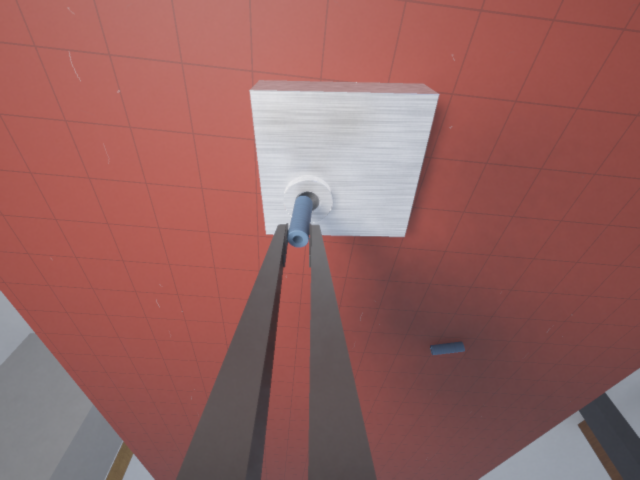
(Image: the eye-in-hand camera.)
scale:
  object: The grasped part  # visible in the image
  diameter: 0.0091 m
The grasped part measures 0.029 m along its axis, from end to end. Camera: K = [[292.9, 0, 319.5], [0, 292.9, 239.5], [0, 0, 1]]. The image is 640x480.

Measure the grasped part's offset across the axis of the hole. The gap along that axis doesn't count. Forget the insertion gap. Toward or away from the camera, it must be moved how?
Away from the camera

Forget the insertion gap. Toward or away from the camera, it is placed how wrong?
Too much toward the camera

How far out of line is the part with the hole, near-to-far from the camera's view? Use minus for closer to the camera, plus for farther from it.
-3 mm

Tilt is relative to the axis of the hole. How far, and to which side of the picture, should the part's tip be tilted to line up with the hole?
2.0° to the left

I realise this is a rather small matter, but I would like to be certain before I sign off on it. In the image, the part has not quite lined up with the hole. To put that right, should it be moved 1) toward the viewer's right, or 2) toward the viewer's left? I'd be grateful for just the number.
1

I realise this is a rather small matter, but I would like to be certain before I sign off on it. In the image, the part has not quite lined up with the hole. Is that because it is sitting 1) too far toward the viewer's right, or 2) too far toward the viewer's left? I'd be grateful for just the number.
2

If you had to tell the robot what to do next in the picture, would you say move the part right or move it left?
I'd say move it right.
